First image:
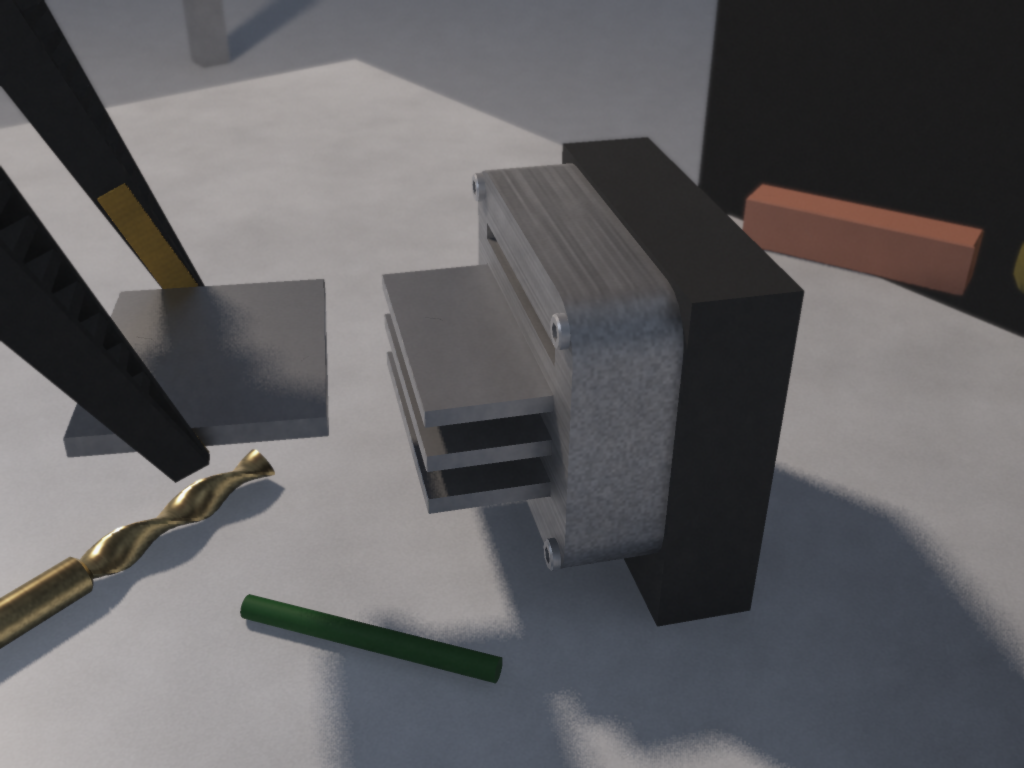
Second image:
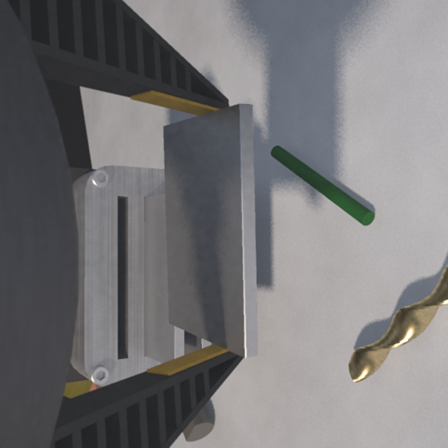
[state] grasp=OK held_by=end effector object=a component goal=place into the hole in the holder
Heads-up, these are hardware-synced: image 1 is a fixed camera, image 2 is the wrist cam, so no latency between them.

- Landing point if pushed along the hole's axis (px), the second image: (122, 230)

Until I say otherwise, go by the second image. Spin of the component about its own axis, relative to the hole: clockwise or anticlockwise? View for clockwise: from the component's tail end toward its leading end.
Anticlockwise

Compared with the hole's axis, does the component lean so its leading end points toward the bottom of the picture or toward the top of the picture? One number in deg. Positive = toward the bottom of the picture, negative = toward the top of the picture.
-4

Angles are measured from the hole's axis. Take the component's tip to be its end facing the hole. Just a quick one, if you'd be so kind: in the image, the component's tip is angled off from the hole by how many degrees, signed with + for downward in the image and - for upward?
-4°
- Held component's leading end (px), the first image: (326, 347)
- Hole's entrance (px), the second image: (123, 276)
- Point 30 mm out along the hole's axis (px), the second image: (155, 280)
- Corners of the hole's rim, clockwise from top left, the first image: (486, 222), (555, 348), (554, 366), (486, 238)
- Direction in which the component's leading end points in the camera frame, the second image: [-0.51, -0.03, 0.86]
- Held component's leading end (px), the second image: (171, 225)
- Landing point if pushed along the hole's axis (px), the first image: (538, 324)

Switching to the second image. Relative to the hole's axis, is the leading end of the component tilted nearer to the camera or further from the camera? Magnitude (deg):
0°
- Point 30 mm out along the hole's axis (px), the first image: (381, 301)

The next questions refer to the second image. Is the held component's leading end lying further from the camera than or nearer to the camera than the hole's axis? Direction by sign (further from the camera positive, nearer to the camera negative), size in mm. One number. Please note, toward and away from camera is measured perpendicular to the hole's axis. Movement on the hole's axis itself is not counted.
-0.8
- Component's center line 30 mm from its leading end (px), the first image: (170, 359)
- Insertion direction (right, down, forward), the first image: [0.97, -0.12, 0.20]
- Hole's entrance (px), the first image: (517, 287)
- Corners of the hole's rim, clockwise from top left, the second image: (117, 196), (128, 196), (128, 358), (117, 359)
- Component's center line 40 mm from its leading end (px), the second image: (240, 231)

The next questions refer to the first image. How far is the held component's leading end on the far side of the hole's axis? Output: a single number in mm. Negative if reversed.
-15.9

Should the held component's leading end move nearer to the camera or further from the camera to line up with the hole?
Further
